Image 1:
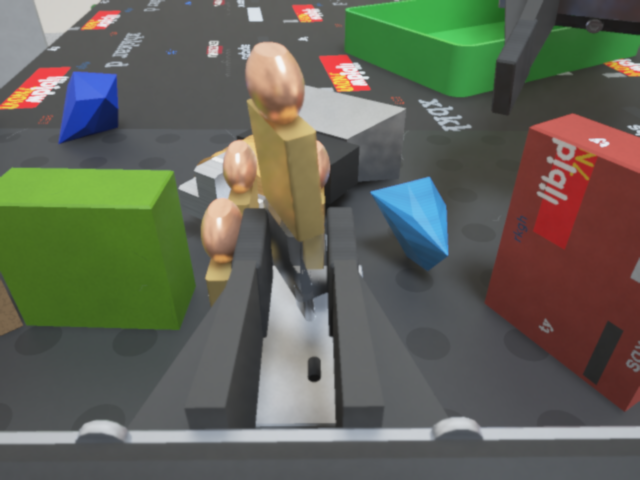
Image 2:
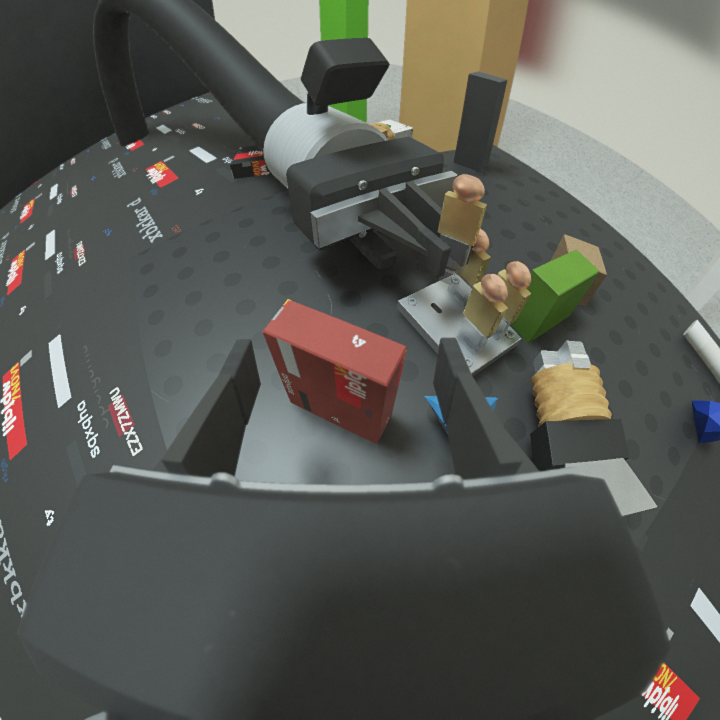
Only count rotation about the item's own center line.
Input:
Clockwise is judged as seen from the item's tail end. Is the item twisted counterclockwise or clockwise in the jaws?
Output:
Counterclockwise
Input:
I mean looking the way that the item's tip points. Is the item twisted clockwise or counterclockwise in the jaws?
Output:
Counterclockwise
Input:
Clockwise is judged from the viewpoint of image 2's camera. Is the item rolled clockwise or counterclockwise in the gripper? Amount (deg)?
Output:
Counterclockwise, 25.3 degrees
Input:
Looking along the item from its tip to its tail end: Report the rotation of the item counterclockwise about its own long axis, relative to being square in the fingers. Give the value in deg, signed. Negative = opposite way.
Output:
-25.3
